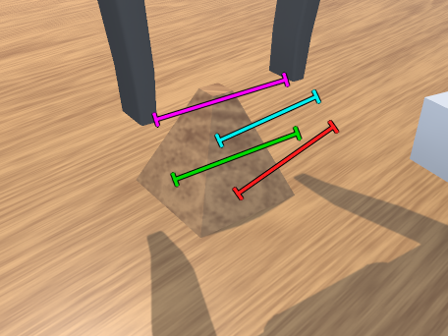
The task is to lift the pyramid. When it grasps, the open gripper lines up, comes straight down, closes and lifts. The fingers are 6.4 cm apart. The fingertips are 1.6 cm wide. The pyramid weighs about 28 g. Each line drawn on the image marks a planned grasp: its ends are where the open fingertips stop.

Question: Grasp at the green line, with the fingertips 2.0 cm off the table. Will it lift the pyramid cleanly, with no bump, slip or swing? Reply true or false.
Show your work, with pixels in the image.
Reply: Open fingertips: (174, 179) and (297, 133)
Way in: clear.
The fingers overlap it by 2.6 cm from their tips.
Width at the pads: 3.2 cm
Once gripped, the pads press on it about 25° from head-on.
Weight: about 28 g
Center of mass: (214, 159), 0.9 cm horizontally from the middle of where it's gripped
The pads can hold that.
Answer: true
